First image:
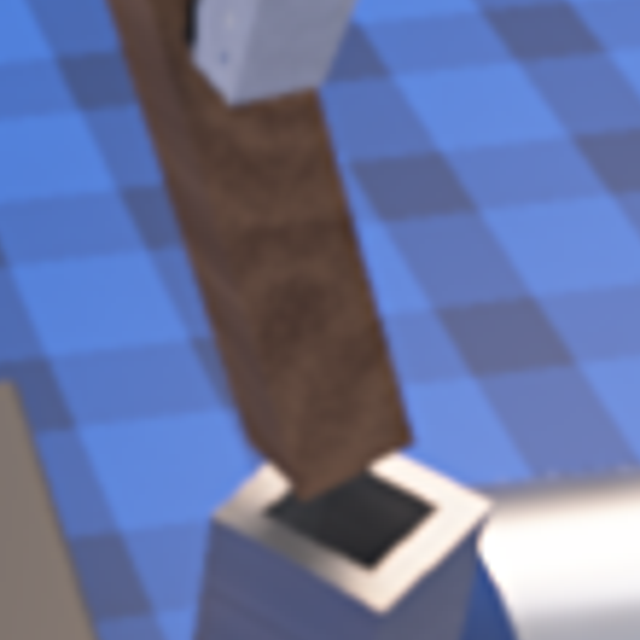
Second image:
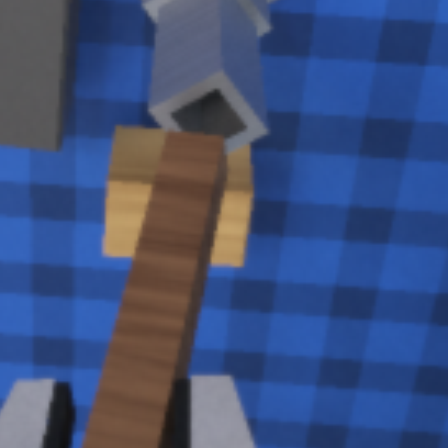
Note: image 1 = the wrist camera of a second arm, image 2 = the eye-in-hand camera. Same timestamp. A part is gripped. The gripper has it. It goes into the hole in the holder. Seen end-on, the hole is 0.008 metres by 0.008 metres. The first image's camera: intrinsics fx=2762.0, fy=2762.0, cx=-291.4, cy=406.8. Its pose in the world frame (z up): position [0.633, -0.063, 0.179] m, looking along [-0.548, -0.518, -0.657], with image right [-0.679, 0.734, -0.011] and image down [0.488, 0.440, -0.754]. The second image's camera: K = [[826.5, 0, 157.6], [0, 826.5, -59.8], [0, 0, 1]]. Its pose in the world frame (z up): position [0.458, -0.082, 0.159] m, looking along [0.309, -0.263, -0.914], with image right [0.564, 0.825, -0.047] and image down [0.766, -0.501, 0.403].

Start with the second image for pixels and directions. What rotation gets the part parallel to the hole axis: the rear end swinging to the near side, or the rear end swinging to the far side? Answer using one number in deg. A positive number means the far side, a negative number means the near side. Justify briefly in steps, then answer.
If it were straight, the part would be seen about 38° from end-on
It's seen about 56° from end-on
Its rear end leans 56 - 38 = 18° to the far side, so its tip points to the near side
Answer: -18
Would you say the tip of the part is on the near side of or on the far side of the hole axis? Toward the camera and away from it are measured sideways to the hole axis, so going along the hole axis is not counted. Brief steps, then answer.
The second image: tip at [198, 150], hole at [208, 121]
The first image: tip at [330, 443], hole at [351, 509]
Let g be the gap along the axis, d the offset away from the second image's camera, and s the offset to the right in the second image
s ≈ -1.4 mm
In the second image it looks 3.8 mm out along the axis: 0.59 g + 0.81 d + 0.01 s = 3.8
In the first image it looks 3.7 mm out along the axis: 0.74 g - 0.35 d - 0.57 s = 3.7
Solving: g = 4.6 mm, d = 1.4 mm
Answer: far side
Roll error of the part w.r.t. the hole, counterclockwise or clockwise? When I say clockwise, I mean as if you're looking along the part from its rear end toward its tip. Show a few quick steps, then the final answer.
Across its tip, its midline runs from [171, 147] to [226, 153]
Matched to the hole, that would run from [176, 155] to [221, 145]
So it's rolled about 29° clockwise
Answer: clockwise
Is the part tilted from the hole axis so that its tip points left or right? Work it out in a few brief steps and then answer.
Tip at [198, 150]
30 mm back along its center line: [144, 379]
If it were straight, that would be at [198, 336]
The difference has a component of 55.7 px left
At about 9.46 px/mm, that's 55.7 / 9.46 = 5.9 mm
Its rear end leans asin(5.9 / 30) = 11° that way, so its tip points right
Answer: right
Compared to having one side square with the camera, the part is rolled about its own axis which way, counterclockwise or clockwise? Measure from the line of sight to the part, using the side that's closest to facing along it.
counterclockwise
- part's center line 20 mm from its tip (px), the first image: [248, 169]
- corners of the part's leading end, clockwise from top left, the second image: [167, 130], [223, 136], [228, 170], [174, 163]
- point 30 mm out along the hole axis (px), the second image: [211, 291]
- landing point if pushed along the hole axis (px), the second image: [198, 129]
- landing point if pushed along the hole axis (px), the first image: [319, 498]
